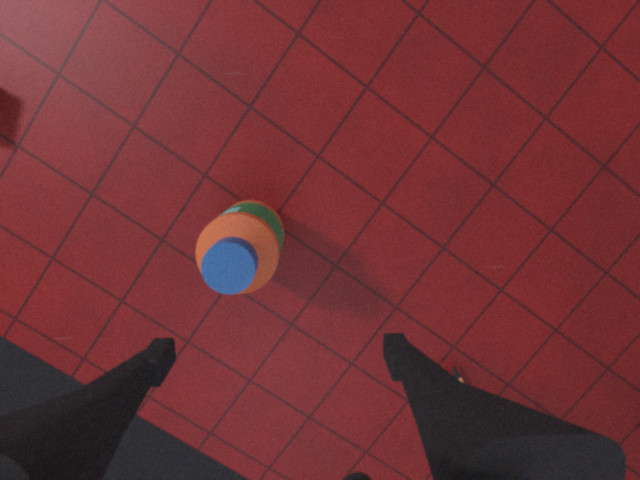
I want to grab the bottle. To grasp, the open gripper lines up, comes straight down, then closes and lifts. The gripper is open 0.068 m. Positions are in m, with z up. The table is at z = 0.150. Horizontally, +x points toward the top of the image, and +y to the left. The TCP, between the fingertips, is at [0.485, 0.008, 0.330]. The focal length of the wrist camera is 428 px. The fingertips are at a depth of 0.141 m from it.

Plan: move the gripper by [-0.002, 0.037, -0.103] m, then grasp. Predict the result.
It's held firmly, and lifts cleanly.
